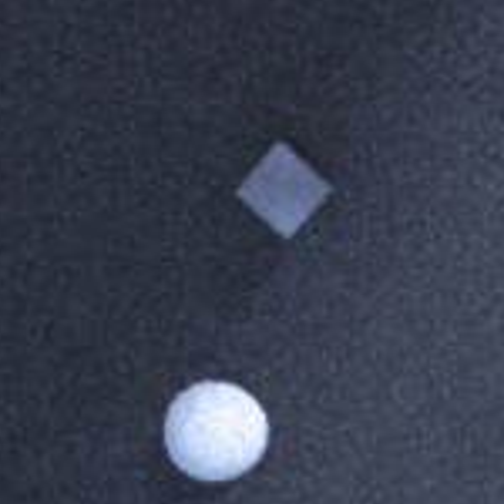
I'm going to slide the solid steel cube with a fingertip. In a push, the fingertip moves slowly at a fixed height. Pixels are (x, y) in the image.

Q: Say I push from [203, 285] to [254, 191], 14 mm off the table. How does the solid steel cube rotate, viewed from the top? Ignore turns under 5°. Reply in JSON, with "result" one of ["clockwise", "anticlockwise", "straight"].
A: {"result": "clockwise"}
